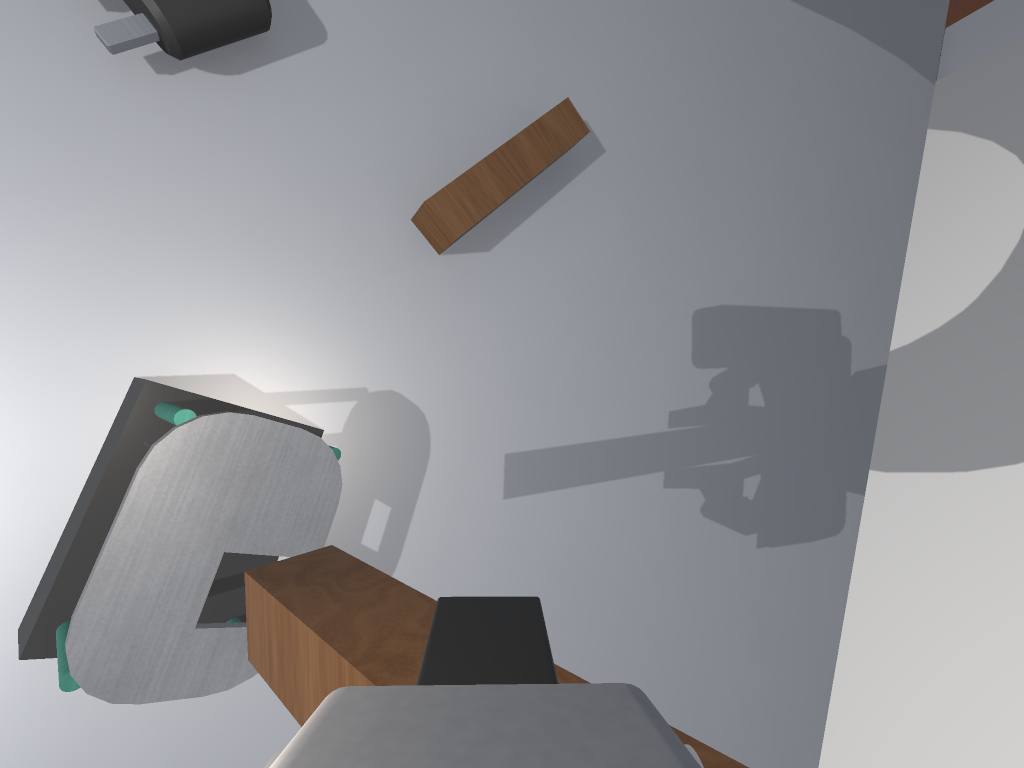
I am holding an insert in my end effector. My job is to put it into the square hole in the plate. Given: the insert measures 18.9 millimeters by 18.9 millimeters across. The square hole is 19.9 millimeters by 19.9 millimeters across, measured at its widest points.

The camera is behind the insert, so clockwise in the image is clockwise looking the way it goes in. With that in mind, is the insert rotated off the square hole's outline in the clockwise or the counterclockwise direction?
It's rotated off in the counterclockwise direction.
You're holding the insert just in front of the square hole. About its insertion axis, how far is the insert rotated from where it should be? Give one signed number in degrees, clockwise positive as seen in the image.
-22°
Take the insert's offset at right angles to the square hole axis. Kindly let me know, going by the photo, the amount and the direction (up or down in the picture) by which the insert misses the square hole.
Up, 12.0 mm
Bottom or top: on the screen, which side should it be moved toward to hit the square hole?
bottom
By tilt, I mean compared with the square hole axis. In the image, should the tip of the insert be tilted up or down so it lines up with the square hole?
up
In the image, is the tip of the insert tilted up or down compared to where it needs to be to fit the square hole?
down
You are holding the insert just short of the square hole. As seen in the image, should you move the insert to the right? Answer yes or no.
Yes
